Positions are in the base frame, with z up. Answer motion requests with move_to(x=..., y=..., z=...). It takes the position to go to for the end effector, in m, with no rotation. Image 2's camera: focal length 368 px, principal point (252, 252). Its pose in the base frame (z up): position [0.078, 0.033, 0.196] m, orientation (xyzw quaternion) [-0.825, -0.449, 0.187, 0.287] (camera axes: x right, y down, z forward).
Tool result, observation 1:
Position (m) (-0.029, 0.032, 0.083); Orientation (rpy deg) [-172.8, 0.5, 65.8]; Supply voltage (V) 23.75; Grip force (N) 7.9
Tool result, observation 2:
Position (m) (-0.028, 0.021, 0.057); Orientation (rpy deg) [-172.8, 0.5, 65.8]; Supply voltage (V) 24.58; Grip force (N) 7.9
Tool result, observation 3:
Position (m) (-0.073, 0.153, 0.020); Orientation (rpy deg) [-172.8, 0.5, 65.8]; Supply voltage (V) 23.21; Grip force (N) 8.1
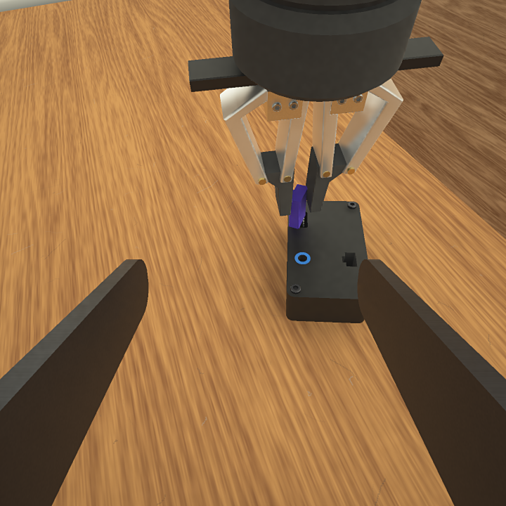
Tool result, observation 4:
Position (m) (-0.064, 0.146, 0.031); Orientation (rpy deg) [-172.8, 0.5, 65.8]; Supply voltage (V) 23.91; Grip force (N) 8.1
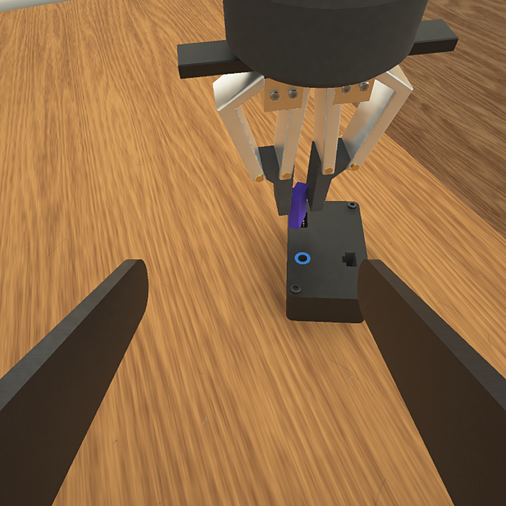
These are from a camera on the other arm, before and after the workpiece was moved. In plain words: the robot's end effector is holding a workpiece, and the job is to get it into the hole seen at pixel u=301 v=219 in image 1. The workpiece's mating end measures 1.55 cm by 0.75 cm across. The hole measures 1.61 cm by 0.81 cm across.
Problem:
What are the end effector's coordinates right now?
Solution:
(-0.064, 0.146, 0.031)
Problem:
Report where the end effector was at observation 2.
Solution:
(-0.028, 0.021, 0.057)
